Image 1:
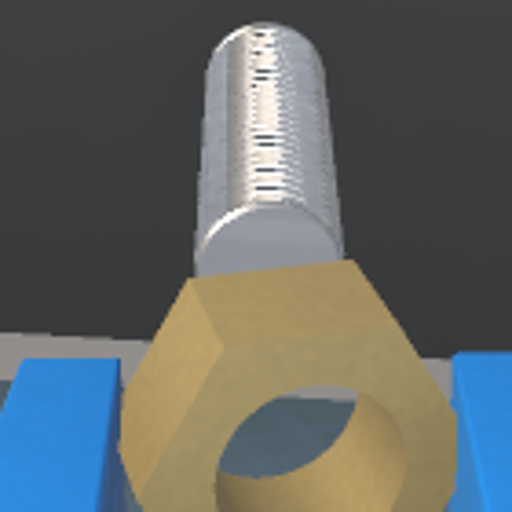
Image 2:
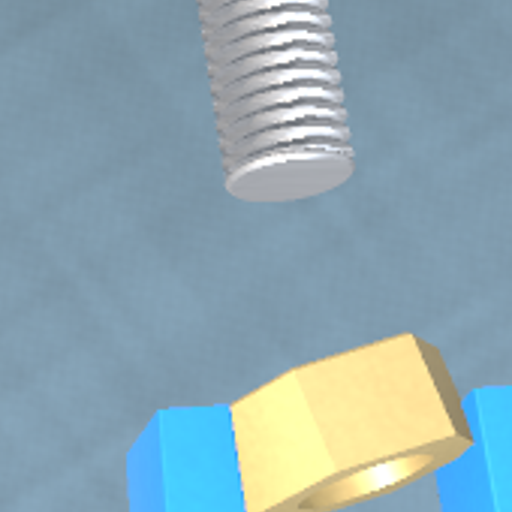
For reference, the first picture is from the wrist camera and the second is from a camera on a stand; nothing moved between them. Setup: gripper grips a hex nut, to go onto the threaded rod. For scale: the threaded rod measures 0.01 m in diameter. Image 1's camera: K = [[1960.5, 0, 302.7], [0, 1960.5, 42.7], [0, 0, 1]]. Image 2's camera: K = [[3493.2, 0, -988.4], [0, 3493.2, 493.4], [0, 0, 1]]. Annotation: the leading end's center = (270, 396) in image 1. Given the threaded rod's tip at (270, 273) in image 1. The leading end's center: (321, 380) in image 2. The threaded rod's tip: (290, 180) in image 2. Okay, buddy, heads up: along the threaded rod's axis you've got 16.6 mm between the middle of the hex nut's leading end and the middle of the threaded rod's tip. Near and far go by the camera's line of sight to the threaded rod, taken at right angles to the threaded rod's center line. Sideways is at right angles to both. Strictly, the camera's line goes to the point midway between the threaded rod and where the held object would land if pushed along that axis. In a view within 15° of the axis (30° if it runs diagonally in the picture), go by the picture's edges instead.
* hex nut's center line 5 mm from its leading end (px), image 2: (347, 440)
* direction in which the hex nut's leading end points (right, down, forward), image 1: [-0.27, -0.32, 0.91]

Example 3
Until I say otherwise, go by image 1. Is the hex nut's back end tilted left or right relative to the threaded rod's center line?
right

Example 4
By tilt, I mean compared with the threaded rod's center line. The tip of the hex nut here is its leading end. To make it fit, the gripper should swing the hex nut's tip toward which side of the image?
Right
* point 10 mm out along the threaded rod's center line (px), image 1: (271, 343)
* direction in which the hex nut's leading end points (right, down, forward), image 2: [-0.29, -0.92, 0.28]
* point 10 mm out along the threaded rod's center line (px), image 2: (310, 300)
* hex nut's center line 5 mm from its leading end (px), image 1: (293, 441)
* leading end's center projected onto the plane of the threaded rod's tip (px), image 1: (268, 274)
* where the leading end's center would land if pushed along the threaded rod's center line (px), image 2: (288, 180)

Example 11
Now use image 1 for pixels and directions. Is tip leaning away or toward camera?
toward

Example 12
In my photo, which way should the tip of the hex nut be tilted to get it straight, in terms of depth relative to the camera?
Away from the camera
